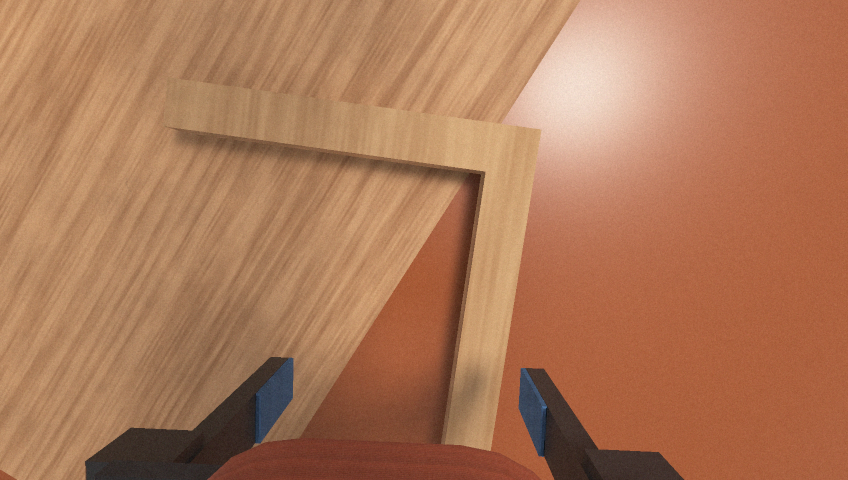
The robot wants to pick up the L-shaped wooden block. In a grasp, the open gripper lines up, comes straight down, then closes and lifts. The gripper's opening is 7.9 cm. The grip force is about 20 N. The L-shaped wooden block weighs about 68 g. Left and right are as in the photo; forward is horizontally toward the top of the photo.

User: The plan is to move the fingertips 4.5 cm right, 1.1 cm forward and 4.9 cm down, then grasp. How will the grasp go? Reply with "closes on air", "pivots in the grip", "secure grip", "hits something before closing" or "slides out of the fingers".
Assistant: secure grip
